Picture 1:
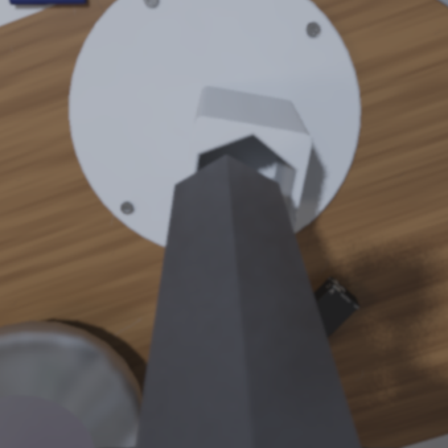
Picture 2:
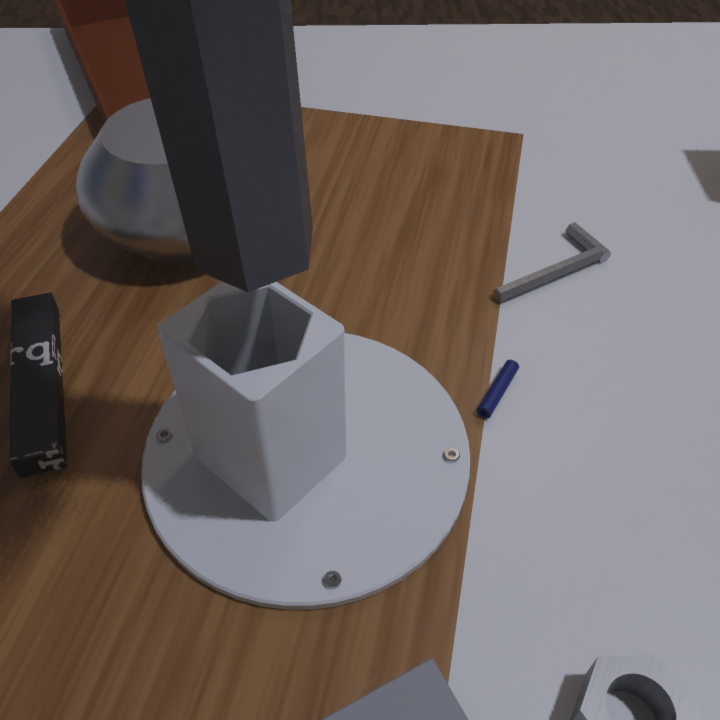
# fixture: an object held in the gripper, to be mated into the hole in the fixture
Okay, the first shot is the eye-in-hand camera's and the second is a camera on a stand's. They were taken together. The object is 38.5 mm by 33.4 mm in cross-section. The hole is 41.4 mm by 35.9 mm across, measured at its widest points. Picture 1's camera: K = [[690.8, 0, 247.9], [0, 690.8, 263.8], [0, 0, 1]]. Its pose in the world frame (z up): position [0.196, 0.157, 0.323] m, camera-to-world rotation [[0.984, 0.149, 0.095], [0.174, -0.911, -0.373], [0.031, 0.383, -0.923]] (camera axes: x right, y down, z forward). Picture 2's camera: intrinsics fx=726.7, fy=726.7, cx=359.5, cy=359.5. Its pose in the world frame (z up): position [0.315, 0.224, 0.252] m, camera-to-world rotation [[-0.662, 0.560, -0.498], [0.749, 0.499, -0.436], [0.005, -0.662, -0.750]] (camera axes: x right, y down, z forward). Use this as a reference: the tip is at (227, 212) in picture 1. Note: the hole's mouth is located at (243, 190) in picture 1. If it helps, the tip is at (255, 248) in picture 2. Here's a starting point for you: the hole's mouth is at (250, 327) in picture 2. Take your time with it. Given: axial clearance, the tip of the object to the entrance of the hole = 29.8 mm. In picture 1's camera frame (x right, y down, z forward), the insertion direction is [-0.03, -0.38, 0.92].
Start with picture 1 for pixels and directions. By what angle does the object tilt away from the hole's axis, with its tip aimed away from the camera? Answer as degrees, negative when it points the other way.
-2

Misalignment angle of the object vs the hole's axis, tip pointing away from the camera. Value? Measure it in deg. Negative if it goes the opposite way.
-2

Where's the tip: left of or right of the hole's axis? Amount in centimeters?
Left, 0.6 cm

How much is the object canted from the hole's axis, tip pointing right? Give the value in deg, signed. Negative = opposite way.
-1

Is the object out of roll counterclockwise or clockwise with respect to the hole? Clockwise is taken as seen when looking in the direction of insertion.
Counterclockwise

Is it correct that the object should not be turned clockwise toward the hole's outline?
No

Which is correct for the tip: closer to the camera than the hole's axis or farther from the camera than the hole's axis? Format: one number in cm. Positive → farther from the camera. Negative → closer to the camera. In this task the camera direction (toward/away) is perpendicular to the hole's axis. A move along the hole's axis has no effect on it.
-0.2
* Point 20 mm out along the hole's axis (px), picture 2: (243, 282)
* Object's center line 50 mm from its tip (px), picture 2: (228, 94)
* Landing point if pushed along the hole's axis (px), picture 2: (265, 317)
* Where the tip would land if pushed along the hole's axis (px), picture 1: (227, 186)
